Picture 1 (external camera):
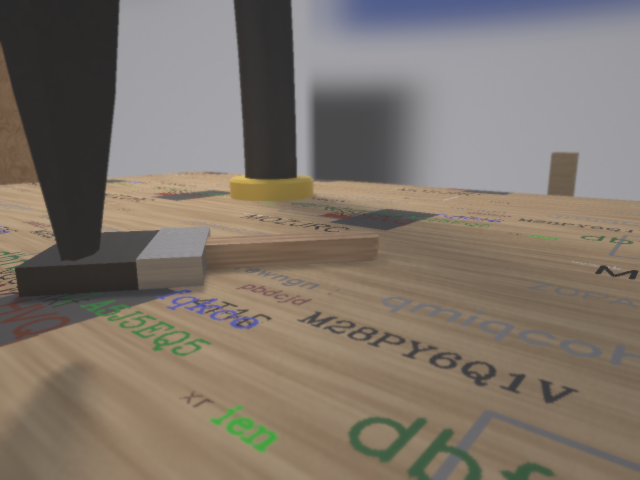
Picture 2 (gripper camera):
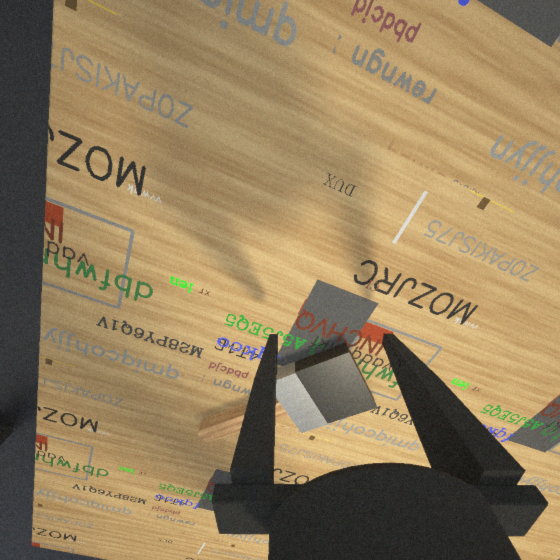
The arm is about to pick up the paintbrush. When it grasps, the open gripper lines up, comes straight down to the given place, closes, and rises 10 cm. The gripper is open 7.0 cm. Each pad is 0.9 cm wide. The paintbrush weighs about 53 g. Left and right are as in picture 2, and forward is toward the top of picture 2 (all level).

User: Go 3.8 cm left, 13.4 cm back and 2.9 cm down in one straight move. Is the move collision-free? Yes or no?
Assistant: No
